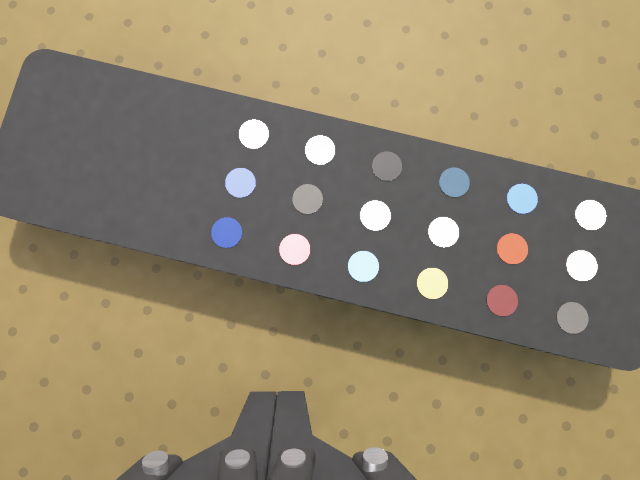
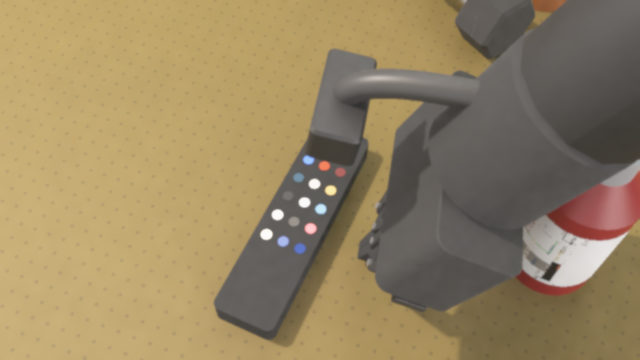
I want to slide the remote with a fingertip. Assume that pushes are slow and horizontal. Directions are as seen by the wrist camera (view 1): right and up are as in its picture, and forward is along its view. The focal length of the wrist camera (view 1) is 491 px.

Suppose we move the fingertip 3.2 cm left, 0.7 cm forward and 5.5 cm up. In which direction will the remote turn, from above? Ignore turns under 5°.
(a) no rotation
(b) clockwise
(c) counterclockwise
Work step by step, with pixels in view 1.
The push goes from (278, 417) to (154, 193).
In view 1, it goes mostly up.
The center of mass is at (324, 210).
The push's line passes left of the center of mass.
Pushing up, left of the center of mass, turns it clockwise.
Answer: b
